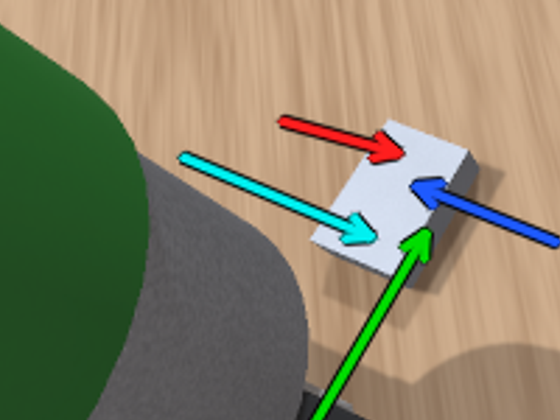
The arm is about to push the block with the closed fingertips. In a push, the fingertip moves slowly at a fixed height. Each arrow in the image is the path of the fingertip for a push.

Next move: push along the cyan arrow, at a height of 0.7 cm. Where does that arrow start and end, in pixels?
From (183, 157) to (370, 236)

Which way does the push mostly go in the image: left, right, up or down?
right

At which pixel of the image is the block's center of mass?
(399, 202)

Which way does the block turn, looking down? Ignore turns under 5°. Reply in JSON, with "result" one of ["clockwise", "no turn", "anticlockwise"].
{"result": "anticlockwise"}
